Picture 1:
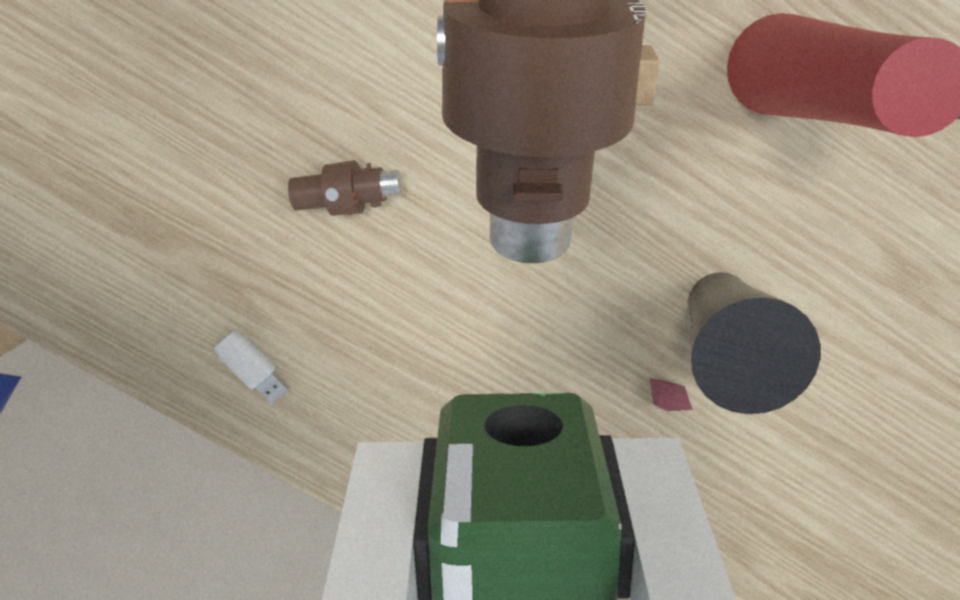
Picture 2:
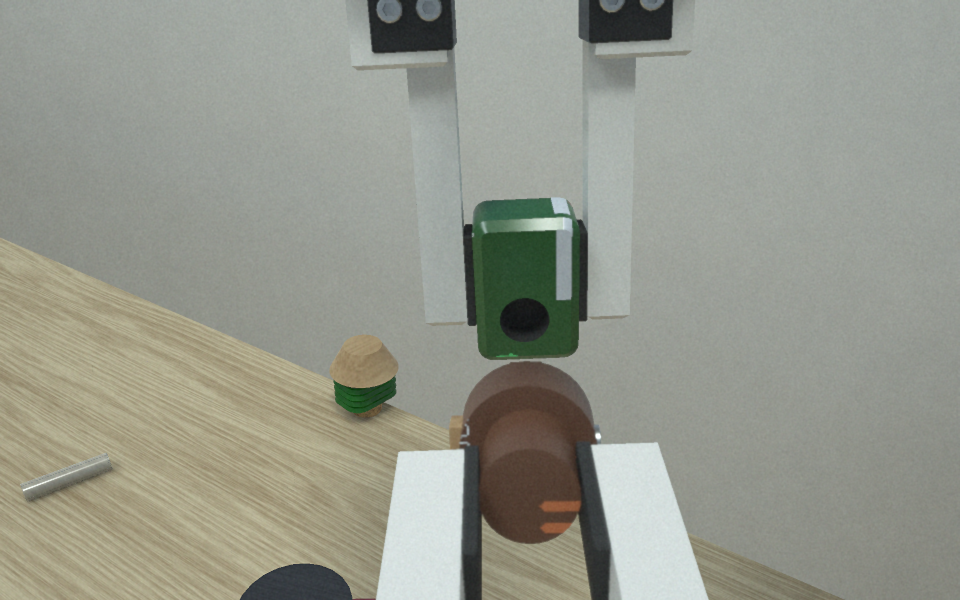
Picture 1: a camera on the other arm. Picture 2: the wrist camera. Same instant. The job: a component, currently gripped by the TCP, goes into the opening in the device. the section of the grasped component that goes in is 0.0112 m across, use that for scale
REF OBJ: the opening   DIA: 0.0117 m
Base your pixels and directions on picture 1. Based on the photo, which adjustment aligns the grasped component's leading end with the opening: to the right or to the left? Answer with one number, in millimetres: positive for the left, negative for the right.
0.9
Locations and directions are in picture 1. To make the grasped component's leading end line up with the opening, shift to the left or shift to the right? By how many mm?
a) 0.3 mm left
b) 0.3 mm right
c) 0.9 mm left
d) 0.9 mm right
c
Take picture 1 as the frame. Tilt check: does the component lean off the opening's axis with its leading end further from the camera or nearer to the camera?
further
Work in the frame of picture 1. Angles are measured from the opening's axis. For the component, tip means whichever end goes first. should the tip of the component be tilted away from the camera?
no
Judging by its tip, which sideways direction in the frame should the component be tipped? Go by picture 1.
Right
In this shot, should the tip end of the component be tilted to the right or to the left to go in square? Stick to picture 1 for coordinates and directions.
It should be tilted to the right.
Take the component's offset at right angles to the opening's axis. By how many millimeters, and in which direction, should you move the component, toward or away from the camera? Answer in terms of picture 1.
1.6 mm toward the camera
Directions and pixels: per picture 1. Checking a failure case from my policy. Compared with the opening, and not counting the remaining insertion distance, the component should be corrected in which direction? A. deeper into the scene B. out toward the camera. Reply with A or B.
B
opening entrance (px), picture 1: [523, 424]
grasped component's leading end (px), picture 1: [529, 241]
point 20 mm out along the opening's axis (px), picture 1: [523, 301]
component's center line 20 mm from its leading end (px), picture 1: [538, 103]
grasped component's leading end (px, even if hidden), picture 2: [526, 390]
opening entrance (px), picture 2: [524, 320]
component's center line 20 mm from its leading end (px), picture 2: [527, 426]
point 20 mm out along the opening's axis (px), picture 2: [529, 363]
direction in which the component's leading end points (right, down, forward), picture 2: [0.05, -0.21, 0.98]
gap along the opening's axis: 28.1 mm
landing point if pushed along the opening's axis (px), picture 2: [520, 326]
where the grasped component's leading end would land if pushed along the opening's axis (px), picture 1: [529, 419]
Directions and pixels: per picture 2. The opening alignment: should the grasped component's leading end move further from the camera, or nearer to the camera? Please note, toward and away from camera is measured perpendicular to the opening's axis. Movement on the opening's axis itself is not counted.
nearer
